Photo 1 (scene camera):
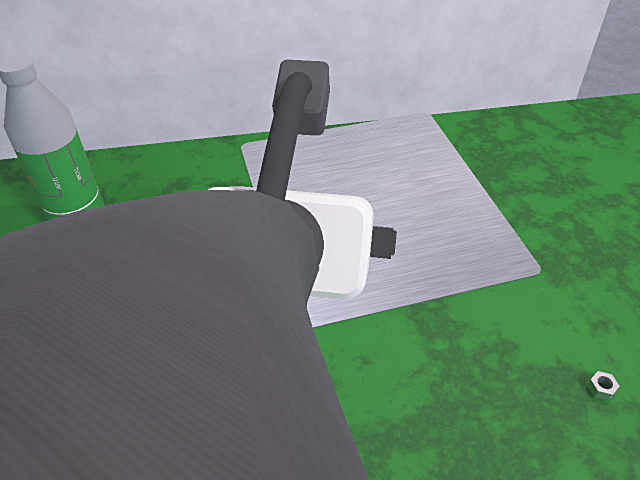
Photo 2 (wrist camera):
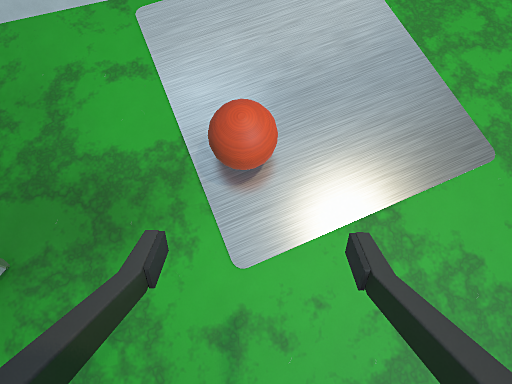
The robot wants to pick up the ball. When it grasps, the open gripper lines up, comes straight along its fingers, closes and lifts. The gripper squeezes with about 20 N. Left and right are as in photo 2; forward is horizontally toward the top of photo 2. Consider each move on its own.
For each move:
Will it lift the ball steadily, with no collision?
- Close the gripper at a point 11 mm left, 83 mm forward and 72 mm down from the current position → No
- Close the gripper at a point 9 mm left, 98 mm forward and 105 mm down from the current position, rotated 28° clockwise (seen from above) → Yes
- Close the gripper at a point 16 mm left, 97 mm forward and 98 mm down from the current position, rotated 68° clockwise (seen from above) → Yes
